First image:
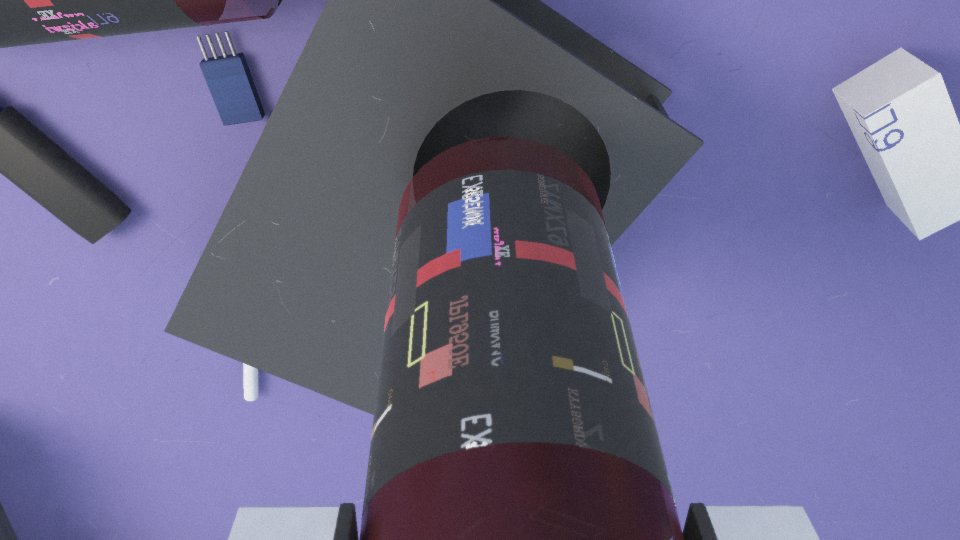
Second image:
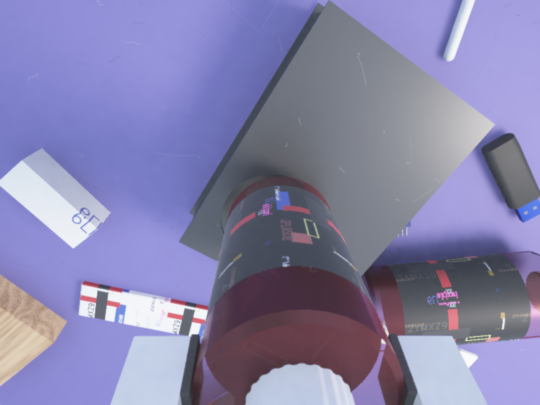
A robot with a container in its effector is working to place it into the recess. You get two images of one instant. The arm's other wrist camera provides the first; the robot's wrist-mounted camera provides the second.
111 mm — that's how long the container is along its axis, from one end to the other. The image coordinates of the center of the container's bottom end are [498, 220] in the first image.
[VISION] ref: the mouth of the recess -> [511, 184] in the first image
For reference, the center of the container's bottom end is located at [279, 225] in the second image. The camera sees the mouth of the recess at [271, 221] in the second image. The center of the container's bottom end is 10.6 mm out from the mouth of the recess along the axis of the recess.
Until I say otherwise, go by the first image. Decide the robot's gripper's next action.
Tilt the container's back end 5° nearer to the camera, pivoting on its leading end. Shift the container 3.9 mm to the right and 3.2 mm nearer to the camera. Then slide it straight in.
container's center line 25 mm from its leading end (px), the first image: [503, 292]
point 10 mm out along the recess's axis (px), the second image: [271, 231]
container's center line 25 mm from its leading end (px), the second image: [282, 250]
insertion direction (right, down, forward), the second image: [-0.02, -0.43, 0.90]
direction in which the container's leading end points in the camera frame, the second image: [-0.02, -0.35, 0.94]
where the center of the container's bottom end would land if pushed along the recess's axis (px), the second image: [278, 214]
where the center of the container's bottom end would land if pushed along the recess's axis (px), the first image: [497, 197]

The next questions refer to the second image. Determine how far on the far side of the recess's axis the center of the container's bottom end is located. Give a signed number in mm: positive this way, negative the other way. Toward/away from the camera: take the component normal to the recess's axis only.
-3.4

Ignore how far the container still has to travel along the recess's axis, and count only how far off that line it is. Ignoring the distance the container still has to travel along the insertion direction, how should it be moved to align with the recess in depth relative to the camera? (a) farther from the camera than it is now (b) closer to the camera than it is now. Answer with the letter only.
a

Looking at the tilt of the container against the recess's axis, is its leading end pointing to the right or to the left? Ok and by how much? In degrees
0°

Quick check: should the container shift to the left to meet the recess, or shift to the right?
It should shift to the left.

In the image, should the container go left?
Yes
